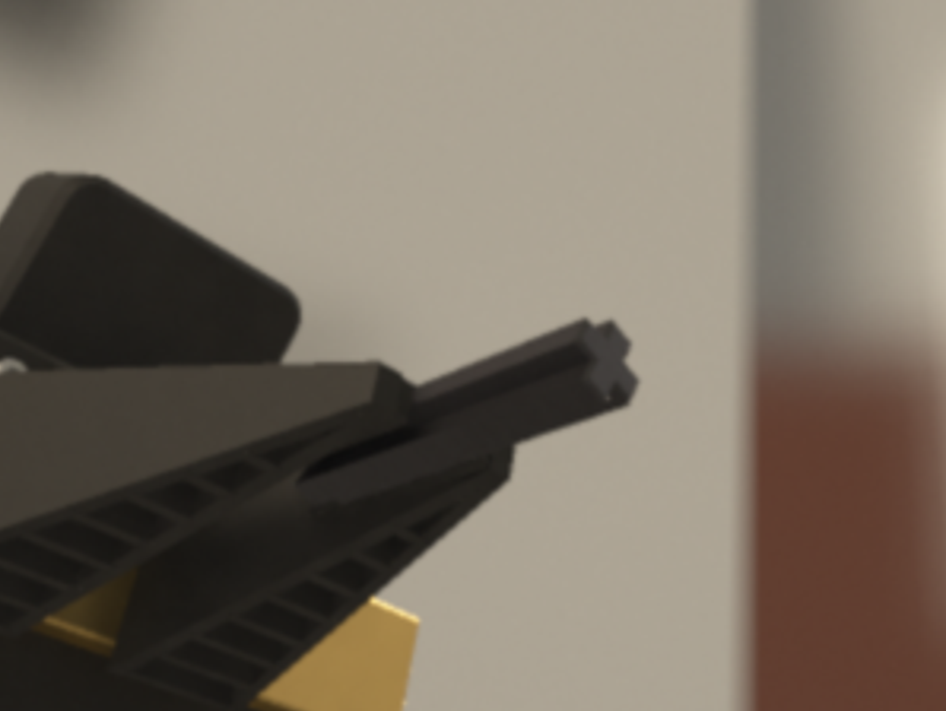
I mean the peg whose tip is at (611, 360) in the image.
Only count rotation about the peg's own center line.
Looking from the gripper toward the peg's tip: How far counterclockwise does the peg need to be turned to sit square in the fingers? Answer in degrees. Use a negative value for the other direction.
-19

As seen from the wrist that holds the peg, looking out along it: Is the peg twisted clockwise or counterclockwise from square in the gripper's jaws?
counterclockwise

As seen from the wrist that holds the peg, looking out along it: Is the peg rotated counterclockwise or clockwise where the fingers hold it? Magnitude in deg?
counterclockwise, 19°
